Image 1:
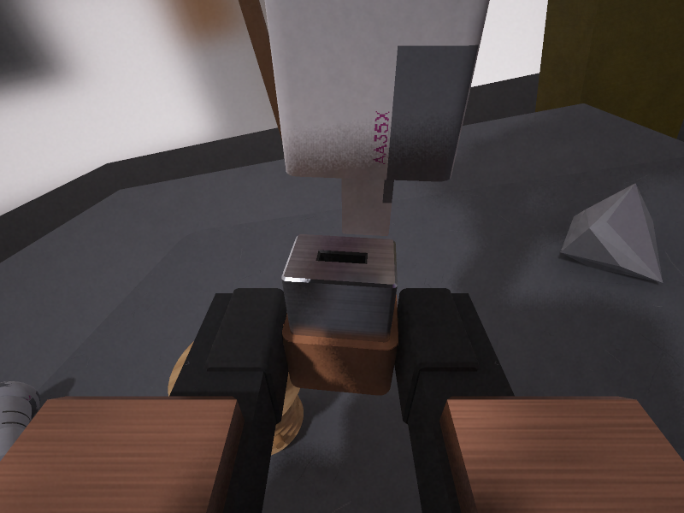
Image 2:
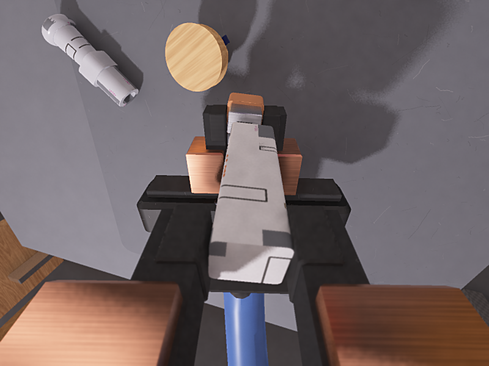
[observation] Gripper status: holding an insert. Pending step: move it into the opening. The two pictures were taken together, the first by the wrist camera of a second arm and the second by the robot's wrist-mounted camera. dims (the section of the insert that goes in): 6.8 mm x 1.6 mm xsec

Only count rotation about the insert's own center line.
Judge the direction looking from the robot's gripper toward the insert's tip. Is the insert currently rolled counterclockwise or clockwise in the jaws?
Clockwise
